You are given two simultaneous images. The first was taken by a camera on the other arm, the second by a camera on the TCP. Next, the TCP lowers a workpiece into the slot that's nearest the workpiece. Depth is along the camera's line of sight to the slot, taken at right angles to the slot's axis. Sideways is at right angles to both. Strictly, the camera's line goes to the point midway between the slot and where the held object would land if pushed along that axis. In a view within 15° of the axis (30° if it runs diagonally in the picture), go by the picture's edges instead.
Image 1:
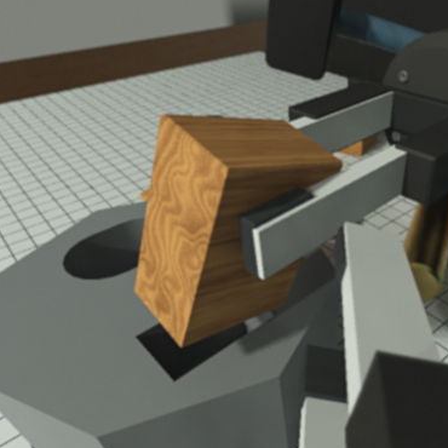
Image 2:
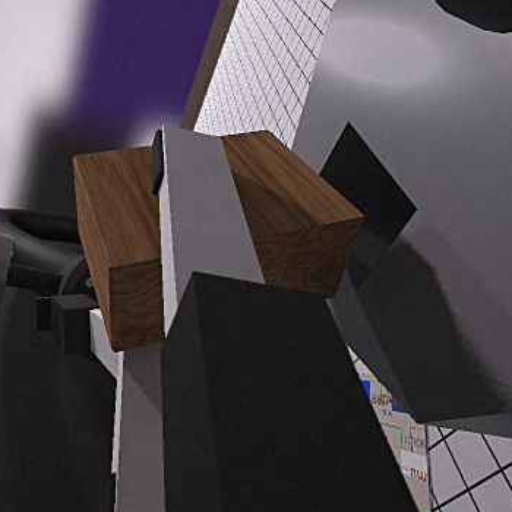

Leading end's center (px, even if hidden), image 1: (213, 299)
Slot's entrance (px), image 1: (208, 324)
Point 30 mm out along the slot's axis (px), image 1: (192, 267)
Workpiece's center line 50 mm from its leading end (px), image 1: (248, 183)
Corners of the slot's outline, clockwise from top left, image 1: (135, 336), (234, 280), (277, 313), (174, 382)
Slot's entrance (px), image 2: (352, 198)
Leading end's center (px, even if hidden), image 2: (300, 206)
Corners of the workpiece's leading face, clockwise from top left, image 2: (270, 131), (364, 216), (335, 293), (257, 200)
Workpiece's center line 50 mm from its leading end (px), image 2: (142, 236)
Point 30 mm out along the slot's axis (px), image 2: (259, 178)
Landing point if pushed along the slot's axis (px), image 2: (347, 216)
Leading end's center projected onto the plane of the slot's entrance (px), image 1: (220, 327)
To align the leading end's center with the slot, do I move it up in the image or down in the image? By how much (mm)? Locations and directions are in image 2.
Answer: Up, 5.6 mm
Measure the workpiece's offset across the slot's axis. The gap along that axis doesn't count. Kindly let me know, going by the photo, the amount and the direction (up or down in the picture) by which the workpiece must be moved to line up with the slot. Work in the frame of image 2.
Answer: Up, 5.6 mm
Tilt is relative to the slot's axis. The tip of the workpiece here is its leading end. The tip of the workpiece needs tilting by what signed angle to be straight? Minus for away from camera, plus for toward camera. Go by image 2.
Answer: +9°
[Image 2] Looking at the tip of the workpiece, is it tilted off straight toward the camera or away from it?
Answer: Away
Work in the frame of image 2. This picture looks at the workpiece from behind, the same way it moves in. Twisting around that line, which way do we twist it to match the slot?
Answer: Clockwise.
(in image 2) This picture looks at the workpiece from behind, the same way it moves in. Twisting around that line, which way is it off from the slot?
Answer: Counterclockwise.
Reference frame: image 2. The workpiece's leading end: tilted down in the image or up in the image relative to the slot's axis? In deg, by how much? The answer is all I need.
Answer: Up, 20 degrees
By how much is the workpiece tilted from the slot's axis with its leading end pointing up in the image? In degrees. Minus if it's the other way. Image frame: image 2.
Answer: 20
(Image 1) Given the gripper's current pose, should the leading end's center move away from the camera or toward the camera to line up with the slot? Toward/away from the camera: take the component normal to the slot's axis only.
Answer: Away
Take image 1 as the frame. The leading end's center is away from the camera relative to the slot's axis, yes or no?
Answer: No
